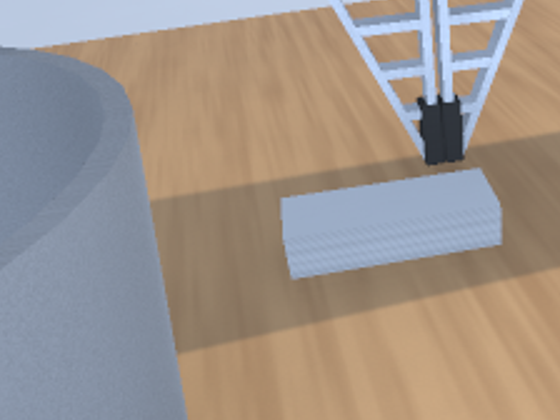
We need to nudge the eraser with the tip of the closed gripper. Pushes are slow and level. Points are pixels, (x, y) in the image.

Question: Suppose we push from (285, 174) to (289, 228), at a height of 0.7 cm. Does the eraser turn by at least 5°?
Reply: Yes.
